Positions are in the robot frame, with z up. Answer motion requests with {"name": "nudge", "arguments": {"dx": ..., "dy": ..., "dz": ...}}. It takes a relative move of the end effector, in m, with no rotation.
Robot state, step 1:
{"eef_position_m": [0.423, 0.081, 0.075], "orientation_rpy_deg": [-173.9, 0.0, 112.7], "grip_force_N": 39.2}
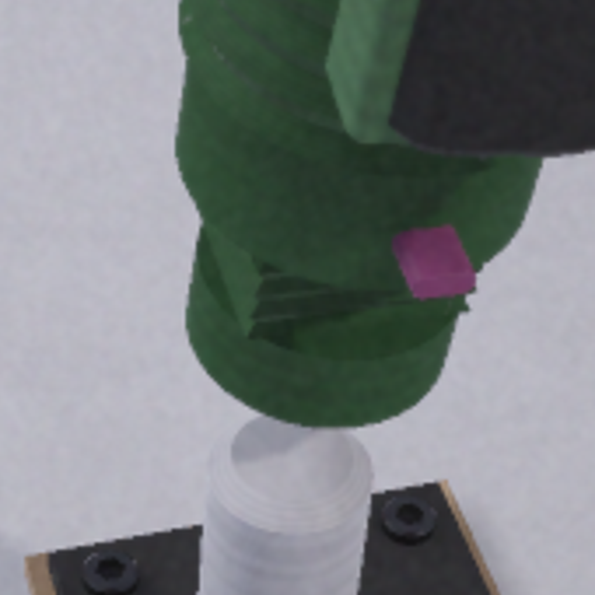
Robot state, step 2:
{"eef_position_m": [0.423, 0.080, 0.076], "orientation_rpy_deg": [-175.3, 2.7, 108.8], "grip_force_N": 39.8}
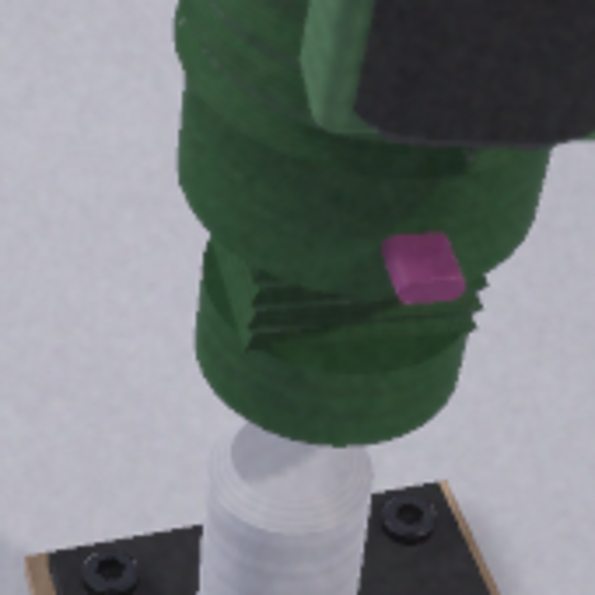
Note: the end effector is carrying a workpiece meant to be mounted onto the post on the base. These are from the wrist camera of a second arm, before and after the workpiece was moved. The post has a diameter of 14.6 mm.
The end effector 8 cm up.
{"name": "nudge", "arguments": {"dx": 0.000, "dy": 0.000, "dz": 0.080}}
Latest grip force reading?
39.8 N
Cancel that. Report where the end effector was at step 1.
[0.423, 0.081, 0.075]
